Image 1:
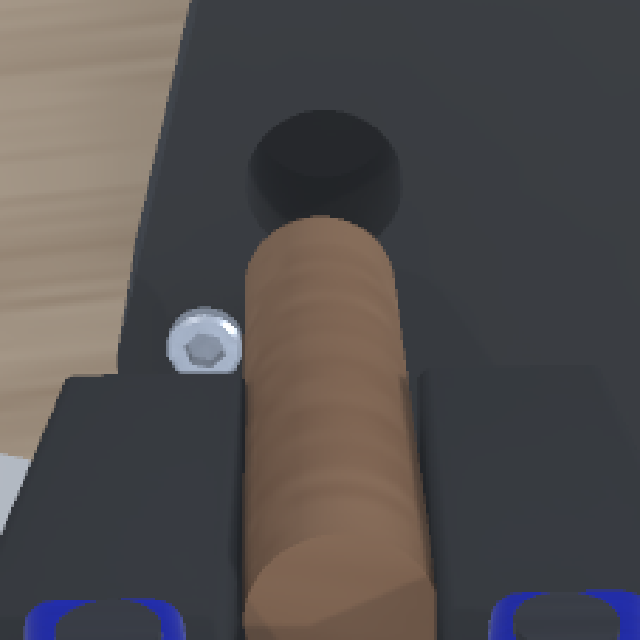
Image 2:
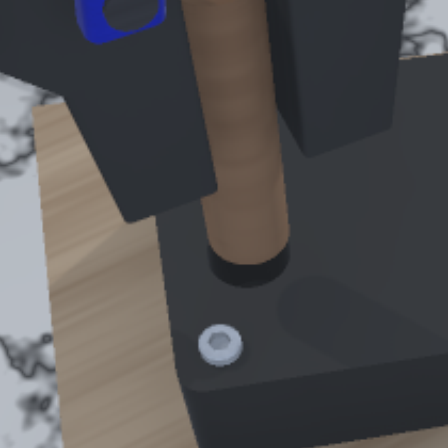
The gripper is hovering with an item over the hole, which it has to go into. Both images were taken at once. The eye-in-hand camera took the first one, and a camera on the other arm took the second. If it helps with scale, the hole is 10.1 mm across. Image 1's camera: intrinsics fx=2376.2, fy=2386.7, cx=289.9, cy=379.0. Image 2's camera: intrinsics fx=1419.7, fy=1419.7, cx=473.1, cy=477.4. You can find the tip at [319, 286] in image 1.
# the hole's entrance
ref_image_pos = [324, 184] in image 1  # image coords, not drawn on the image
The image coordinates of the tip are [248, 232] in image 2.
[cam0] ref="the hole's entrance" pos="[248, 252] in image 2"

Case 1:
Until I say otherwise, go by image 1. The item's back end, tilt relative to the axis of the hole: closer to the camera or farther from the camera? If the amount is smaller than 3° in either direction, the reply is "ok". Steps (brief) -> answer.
Tip at [319, 286]
30 mm back along its center line: [335, 528]
If it were straight, that would be at [322, 540]
The difference has a component of 11.4 px closer to the camera
At about 17.11 px/mm, that's 11.4 / 17.11 = 0.7 mm
Its back end leans asin(0.7 / 30) = 1° that way, so its tip points farther from the camera
Answer: ok

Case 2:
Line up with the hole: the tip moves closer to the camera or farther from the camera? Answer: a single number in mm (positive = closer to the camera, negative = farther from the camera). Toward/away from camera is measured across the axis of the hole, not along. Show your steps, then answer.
Image 1: tip at [319, 286], hole at [324, 184]
Image 2: tip at [248, 232], hole at [248, 252]
Let g be the gap along the axis, d the offset away from image 1's camera, and s the offset to the right in image 1
s ≈ -0.4 mm
In image 1 it looks 6.2 mm out along the axis: 0.39 g + 0.92 d = 6.2
In image 2 it looks 2.3 mm out along the axis: 0.58 g - 0.79 d + 0.2 s = 2.3
Solving: g = 8.4 mm, d = 3.2 mm
Answer: 3.2

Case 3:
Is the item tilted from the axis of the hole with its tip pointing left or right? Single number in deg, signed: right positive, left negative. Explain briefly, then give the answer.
Tip at [319, 286]
30 mm back along its center line: [335, 528]
If it were straight, that would be at [322, 540]
The difference has a component of 13.8 px right
At about 19.86 px/mm, that's 13.8 / 19.86 = 0.7 mm
Its back end leans asin(0.7 / 30) = 1° that way, so its tip points left
Answer: -1
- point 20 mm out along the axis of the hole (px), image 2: [229, 145]
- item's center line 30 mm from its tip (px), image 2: [220, 38]
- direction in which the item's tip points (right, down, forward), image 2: [-0.05, 0.47, 0.88]
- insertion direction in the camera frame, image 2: [-0.04, 0.44, 0.90]
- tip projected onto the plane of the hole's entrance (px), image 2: [256, 274]
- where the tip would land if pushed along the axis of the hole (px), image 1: [318, 230]
